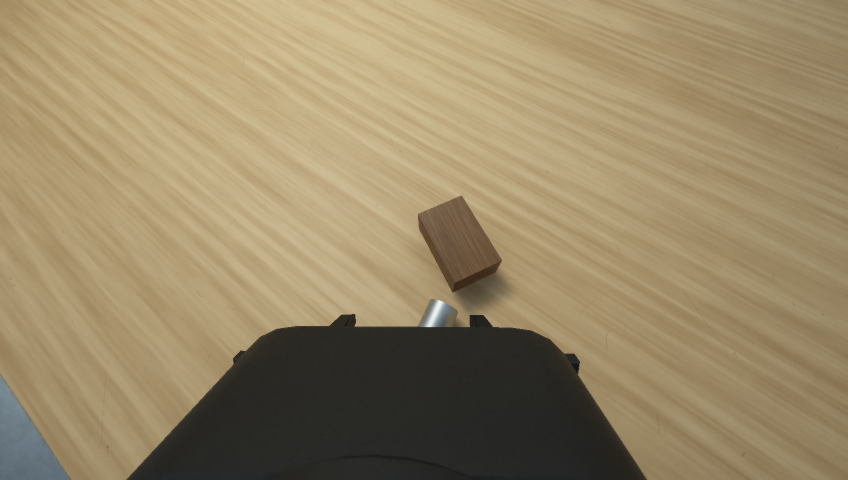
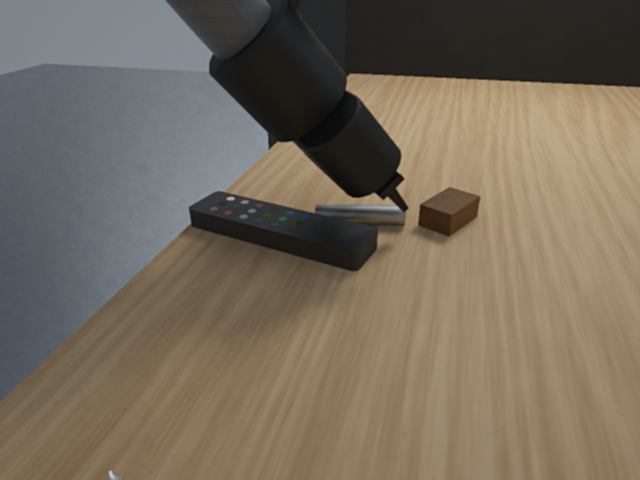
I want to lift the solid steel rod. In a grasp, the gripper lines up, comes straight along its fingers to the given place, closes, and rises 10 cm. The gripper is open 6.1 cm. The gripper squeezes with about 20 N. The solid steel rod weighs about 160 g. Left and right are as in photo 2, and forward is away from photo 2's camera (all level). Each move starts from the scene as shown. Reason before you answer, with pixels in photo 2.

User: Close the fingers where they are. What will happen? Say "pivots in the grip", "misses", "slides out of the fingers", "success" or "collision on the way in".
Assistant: Open fingertips: [370, 181] and [402, 207]
Their height above the table: 2.5 cm
Way in: clear.
Between the pads: nothing. They close 0.7 cm short of it.
Answer: misses

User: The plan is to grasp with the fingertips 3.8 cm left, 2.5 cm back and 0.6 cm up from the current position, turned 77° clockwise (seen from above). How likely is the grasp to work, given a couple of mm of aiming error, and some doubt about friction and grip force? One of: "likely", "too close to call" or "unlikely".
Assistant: Open fingertips: [314, 208] and [372, 191]
Their height above the table: 3.1 cm
Way in: clear.
Between the pads: nothing. They close 1.6 cm short of it.
Answer: unlikely
